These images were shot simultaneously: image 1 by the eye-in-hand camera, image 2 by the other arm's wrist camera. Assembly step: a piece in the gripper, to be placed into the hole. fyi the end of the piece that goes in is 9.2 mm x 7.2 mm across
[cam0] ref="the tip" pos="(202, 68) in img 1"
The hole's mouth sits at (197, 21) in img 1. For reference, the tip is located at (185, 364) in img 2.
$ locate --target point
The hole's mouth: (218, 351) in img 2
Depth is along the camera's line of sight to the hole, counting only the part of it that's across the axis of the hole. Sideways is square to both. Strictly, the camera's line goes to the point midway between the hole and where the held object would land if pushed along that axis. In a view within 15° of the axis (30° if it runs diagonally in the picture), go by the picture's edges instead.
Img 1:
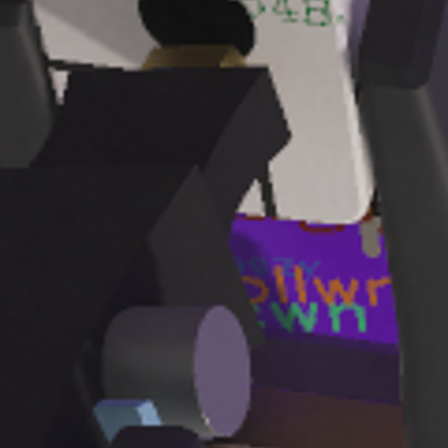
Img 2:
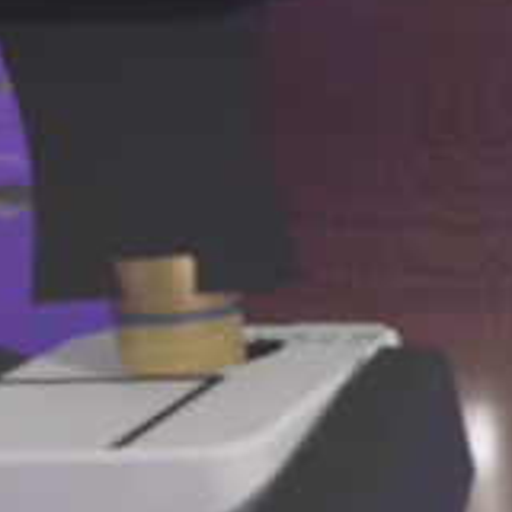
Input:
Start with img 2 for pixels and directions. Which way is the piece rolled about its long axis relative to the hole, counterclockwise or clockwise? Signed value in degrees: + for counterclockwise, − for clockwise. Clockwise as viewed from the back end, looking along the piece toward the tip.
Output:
11
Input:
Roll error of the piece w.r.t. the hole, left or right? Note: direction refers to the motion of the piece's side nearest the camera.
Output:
Right
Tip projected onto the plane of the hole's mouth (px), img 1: (203, 65)
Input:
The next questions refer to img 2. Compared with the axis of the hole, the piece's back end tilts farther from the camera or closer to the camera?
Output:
Farther
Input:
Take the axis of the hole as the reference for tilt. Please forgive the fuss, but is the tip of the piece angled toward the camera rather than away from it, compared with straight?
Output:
Yes
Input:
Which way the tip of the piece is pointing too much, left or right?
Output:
It points too much to the left.
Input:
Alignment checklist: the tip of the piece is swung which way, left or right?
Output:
left
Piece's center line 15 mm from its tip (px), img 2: (156, 181)
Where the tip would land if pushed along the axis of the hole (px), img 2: (186, 369)
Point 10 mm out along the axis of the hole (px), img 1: (167, 91)
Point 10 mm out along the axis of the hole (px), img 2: (195, 237)
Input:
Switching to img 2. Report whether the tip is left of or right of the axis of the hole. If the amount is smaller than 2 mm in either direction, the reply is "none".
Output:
Left
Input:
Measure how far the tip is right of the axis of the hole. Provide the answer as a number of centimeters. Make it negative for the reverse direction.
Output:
-0.26
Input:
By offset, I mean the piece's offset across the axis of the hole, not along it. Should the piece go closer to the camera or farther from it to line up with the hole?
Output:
Farther
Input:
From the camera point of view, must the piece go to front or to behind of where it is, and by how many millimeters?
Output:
To behind, 4.5 mm
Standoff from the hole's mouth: 0.04 cm
